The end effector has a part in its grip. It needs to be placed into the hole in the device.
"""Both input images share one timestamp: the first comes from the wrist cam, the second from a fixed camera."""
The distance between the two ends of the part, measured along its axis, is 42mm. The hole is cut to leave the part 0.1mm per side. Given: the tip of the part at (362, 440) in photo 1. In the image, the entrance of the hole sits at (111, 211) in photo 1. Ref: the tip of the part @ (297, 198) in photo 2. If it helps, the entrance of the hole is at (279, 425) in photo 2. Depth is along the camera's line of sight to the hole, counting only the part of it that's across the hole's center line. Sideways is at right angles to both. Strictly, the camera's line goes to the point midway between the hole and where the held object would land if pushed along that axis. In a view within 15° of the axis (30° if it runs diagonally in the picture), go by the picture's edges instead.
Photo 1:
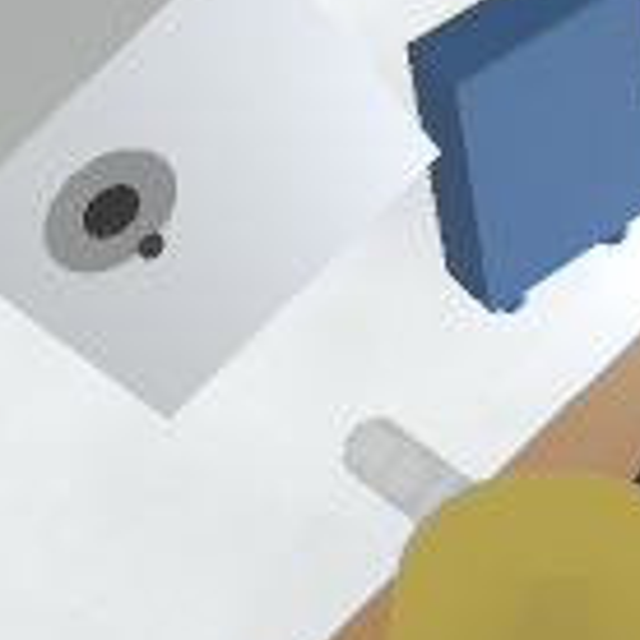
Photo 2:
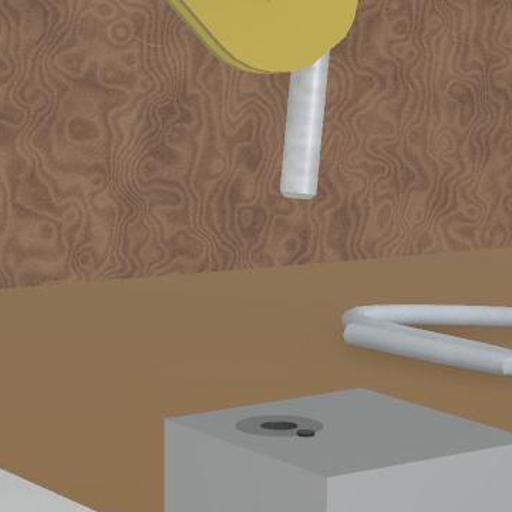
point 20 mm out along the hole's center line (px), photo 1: (282, 393)
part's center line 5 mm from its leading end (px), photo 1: (418, 482)
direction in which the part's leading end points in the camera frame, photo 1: [-0.71, -0.50, 0.50]
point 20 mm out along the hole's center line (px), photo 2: (280, 250)
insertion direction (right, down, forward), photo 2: [0.01, 0.98, 0.20]
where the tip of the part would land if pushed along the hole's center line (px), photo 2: (295, 425)
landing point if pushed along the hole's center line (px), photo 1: (136, 202)
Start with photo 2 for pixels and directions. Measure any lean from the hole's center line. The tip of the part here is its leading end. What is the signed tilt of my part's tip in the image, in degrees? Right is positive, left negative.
-5°
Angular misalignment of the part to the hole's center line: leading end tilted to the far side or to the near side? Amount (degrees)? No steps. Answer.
6° to the near side
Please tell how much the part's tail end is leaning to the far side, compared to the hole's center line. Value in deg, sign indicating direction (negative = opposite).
6
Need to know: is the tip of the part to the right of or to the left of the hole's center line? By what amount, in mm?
2 mm right
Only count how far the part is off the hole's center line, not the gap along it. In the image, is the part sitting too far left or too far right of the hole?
Right
